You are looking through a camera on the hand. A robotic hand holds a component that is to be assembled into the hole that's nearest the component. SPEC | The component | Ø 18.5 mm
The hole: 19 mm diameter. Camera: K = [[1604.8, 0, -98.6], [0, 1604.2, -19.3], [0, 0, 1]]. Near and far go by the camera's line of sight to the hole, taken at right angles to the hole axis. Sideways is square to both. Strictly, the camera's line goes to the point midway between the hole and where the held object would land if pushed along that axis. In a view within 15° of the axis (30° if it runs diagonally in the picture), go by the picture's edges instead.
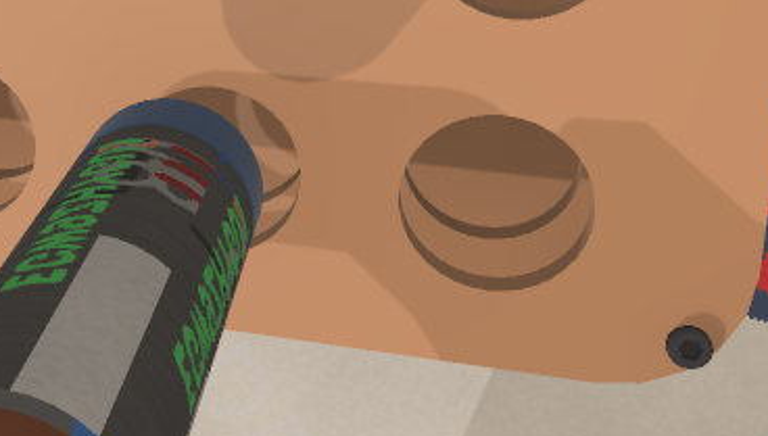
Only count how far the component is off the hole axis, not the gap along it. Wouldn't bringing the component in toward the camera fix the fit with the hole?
No
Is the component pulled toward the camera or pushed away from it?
pulled
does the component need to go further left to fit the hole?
no
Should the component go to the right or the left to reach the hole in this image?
The right
